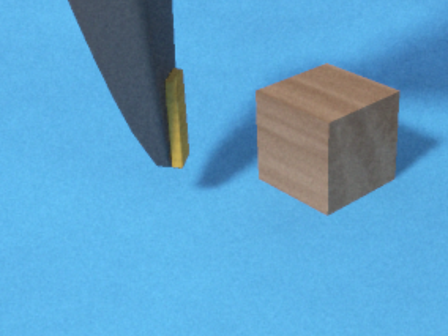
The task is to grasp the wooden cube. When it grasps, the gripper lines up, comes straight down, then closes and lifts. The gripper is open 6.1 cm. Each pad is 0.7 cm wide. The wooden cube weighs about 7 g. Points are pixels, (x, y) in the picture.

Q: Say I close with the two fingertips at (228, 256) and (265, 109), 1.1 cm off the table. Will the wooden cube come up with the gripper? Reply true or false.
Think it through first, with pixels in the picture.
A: Way in: clear.
The fingers overlap it by 1.2 cm from their tips.
They only catch its edge, so the first finger pushes it aside.
Answer: false
